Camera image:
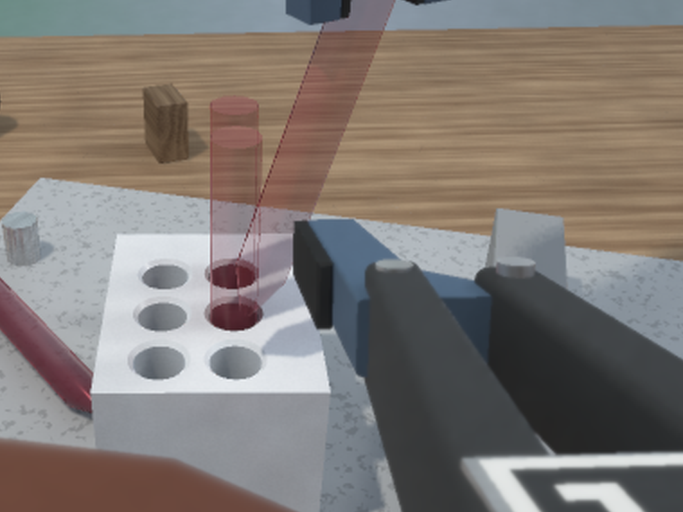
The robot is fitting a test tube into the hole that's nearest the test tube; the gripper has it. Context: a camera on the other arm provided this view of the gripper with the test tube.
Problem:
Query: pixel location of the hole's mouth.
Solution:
(235, 358)

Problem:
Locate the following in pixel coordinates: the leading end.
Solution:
(245, 312)

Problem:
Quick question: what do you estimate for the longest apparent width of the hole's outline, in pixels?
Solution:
53 px

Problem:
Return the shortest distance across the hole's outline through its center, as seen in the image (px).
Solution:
34 px

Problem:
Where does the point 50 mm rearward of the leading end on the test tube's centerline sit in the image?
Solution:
(312, 135)

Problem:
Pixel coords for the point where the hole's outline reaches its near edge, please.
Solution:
(235, 376)

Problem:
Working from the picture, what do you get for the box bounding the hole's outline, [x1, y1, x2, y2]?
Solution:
[209, 342, 262, 376]

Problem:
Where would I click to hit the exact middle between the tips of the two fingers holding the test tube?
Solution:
(370, 6)

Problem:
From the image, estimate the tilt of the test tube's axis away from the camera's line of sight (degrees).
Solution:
65 degrees

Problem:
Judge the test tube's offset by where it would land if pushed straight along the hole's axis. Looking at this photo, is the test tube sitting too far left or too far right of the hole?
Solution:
It's sitting too far right.

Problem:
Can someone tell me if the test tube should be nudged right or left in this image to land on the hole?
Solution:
It should be nudged left.

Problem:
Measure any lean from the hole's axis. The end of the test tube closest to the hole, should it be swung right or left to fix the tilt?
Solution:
It should be swung right.

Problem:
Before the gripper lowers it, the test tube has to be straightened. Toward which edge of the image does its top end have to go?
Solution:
Left

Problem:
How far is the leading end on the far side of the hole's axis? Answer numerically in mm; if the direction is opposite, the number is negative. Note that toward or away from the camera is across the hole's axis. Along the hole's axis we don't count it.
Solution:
+0.6

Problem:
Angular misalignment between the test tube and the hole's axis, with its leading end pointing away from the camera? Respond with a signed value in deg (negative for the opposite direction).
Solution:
-10

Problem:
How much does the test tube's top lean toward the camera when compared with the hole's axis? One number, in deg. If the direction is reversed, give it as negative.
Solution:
-10
